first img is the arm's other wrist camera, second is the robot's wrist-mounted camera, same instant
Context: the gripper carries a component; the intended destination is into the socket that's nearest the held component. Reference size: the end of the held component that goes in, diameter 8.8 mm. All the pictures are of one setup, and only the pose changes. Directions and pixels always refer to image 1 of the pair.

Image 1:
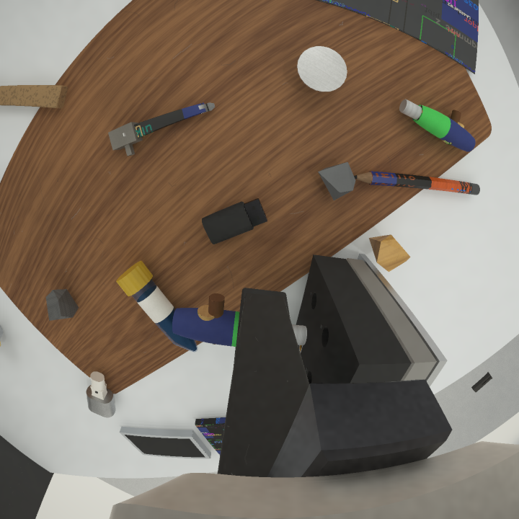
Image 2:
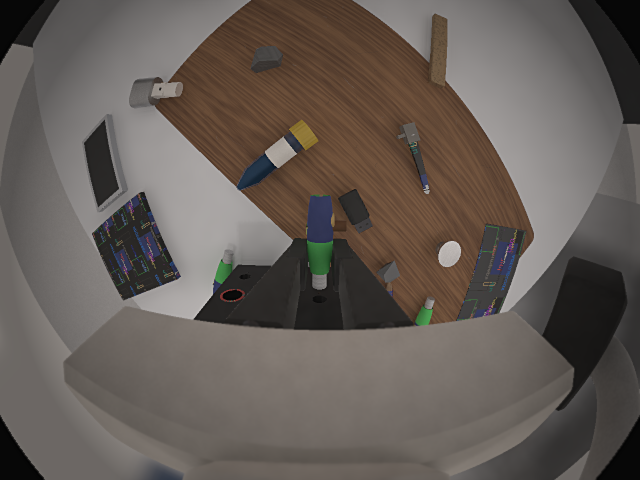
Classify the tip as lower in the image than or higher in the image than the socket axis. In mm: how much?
0.0 mm
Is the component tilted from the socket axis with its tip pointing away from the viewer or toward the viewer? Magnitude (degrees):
0.0 degrees
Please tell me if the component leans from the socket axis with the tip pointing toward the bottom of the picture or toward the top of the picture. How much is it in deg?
0.0 degrees
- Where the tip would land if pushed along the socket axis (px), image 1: (325, 336)
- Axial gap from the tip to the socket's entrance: 9.6 mm

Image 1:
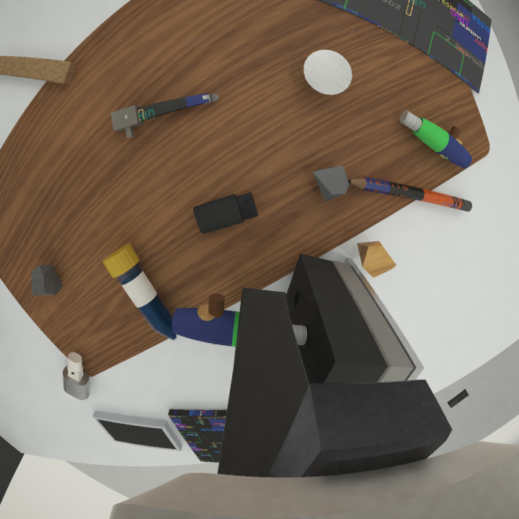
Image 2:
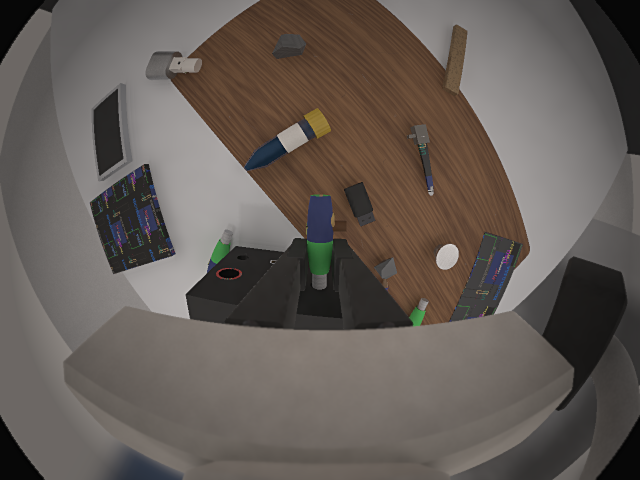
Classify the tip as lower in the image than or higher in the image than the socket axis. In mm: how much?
0.5 mm lower
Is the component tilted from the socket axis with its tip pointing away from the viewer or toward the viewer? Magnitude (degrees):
3.8 degrees toward
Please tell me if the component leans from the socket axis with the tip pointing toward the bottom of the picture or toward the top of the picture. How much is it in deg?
4.7 degrees up
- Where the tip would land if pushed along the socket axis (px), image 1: (305, 335)
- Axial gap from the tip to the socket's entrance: 0.6 mm

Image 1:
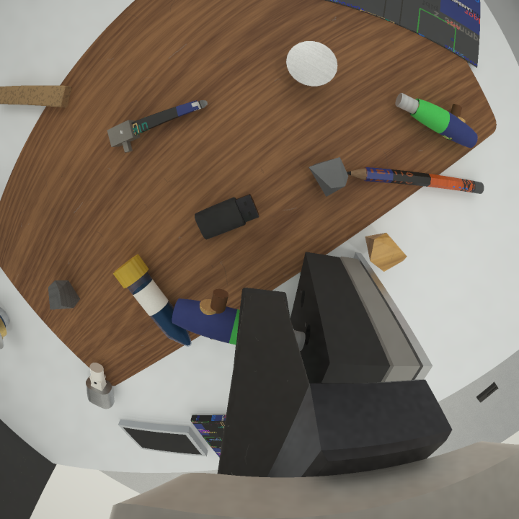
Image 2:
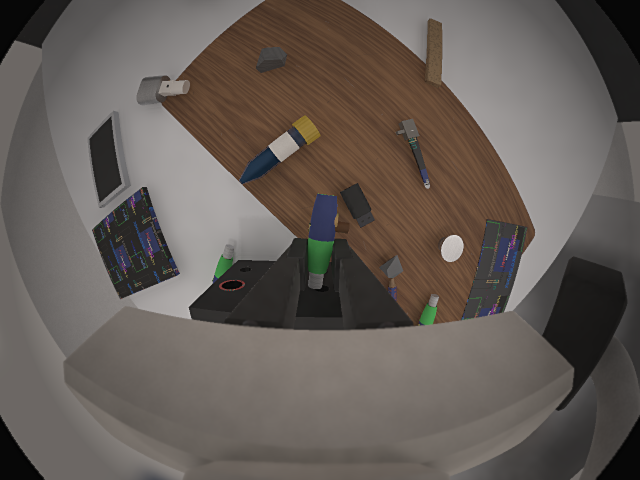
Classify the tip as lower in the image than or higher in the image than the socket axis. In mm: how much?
3.5 mm lower
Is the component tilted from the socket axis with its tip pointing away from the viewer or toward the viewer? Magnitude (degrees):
4.4 degrees away
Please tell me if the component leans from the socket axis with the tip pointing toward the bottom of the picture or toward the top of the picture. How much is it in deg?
5.0 degrees down
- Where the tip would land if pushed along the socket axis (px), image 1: (305, 342)
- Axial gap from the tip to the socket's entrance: 1.5 mm

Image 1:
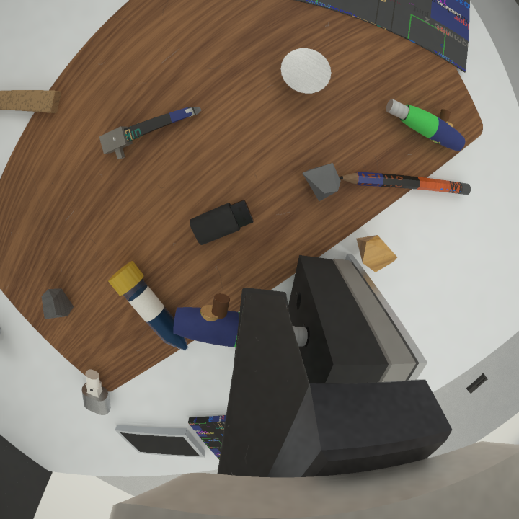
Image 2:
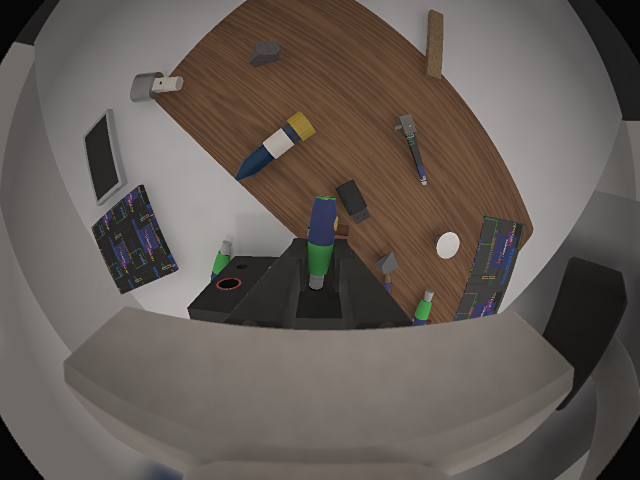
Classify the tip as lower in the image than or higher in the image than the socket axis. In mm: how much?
0.2 mm lower
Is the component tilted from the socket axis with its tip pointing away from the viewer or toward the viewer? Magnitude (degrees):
7.3 degrees away
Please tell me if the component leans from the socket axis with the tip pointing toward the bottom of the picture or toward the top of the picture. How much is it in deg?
0.7 degrees down
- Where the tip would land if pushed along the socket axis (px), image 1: (306, 337)
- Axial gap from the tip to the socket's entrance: 1.3 mm

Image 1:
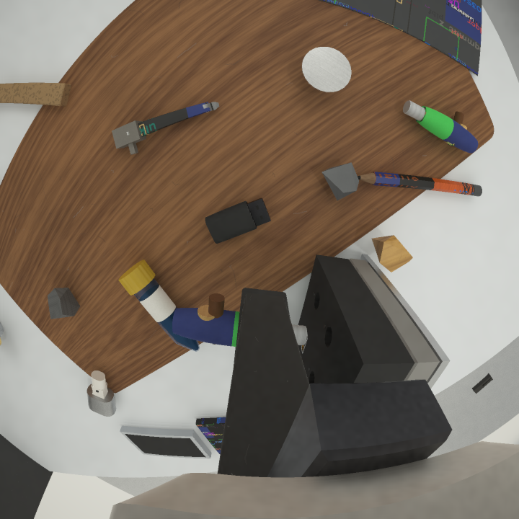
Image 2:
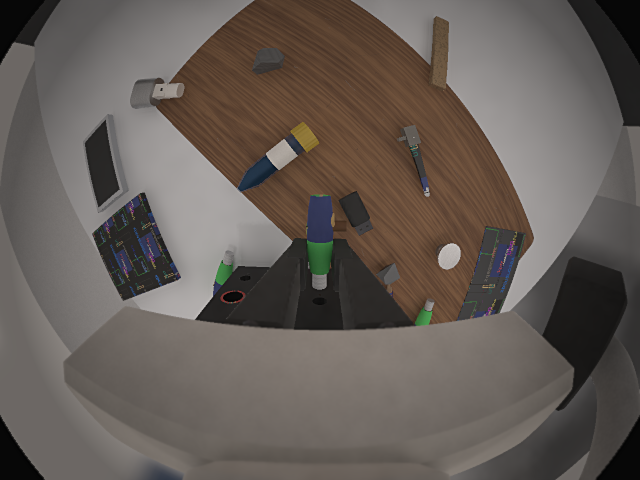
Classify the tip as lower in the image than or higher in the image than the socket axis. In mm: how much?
0.3 mm lower
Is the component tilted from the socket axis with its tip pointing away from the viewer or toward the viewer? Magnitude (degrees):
0.0 degrees
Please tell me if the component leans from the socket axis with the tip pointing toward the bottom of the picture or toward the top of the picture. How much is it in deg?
0.4 degrees up
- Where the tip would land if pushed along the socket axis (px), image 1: (328, 337)
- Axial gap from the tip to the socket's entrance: 11.1 mm
